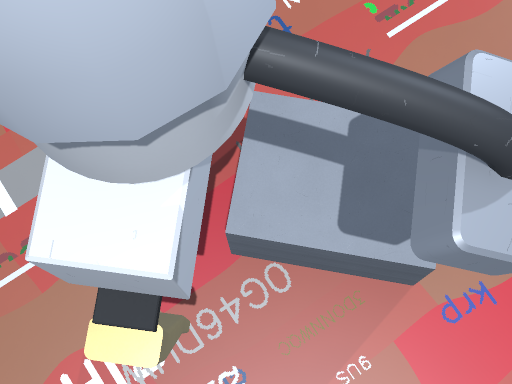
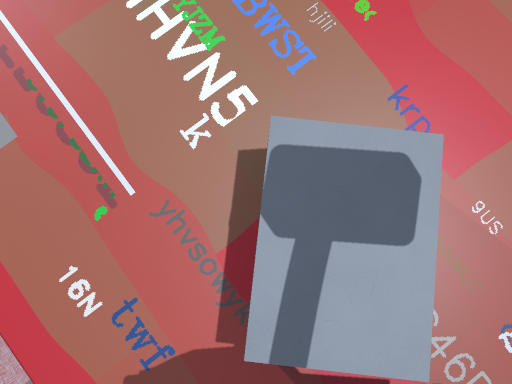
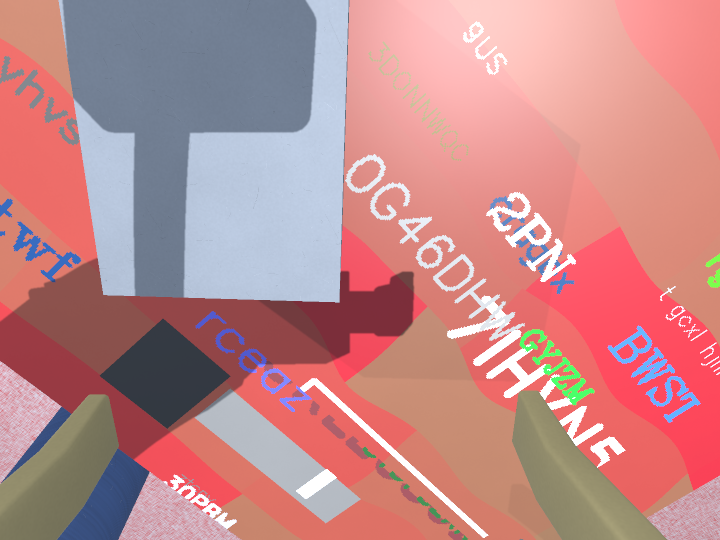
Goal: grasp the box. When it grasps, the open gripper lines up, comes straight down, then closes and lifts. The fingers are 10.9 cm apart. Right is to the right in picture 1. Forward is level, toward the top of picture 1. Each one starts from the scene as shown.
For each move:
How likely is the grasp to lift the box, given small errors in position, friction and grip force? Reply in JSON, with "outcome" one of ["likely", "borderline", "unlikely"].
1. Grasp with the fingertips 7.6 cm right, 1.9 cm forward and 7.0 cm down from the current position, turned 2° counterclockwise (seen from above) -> {"outcome": "likely"}
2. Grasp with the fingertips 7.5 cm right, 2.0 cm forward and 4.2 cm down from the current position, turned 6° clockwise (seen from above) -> {"outcome": "borderline"}
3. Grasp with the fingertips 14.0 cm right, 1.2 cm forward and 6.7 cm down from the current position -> {"outcome": "unlikely"}
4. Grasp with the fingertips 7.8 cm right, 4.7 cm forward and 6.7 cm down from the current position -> {"outcome": "unlikely"}
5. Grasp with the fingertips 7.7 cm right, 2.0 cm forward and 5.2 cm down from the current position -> {"outcome": "likely"}
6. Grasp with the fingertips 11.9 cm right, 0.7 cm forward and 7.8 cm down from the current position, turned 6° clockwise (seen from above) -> {"outcome": "likely"}
